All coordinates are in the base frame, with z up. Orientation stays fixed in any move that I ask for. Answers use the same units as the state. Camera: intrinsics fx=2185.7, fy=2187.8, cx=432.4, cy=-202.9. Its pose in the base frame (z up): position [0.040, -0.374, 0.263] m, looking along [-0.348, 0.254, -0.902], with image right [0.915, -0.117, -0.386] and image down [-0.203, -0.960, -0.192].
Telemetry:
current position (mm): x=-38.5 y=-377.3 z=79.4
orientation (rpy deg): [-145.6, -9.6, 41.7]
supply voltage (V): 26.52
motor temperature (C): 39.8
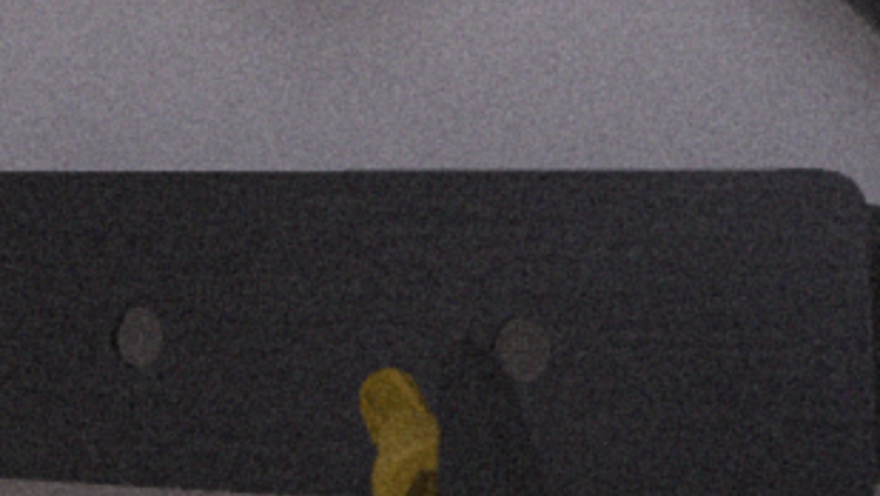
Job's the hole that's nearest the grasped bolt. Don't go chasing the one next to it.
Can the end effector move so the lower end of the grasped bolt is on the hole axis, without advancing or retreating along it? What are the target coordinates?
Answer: x=-39.0 y=-374.0 z=79.4
